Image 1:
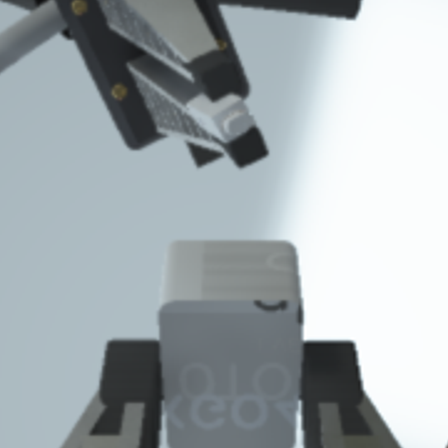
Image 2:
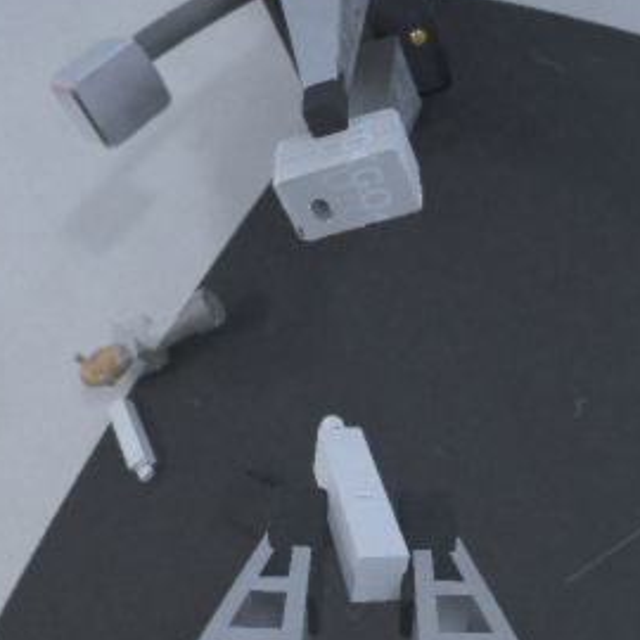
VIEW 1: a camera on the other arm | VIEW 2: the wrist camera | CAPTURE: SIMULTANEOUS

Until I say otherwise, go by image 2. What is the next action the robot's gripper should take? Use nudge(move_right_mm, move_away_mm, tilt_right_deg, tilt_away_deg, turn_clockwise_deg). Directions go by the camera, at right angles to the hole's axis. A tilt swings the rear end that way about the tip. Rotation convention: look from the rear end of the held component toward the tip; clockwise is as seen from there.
nudge(-2.7, 1.0, -10, 19, -29)

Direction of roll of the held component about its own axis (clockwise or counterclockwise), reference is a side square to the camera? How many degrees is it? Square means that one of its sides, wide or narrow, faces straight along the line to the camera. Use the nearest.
Clockwise, 21°

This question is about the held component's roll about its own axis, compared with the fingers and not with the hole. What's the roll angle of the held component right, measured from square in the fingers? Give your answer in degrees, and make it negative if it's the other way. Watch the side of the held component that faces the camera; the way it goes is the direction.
7
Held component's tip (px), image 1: [240, 124]
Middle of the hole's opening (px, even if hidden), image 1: [243, 278]
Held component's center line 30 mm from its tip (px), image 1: [211, 109]
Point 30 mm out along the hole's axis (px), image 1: [241, 184]
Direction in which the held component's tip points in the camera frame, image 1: [0.23, 0.42, -0.88]
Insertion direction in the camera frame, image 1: [0.00, 0.68, -0.74]
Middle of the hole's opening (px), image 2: [321, 211]
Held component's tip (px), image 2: [330, 430]
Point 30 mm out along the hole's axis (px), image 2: [318, 301]
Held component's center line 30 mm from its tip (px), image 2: [369, 546]
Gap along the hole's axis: 63 mm
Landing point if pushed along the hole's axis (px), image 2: [333, 207]
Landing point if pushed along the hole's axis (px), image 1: [243, 294]

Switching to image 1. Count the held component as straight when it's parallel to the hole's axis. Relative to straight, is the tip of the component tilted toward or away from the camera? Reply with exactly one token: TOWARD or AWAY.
TOWARD
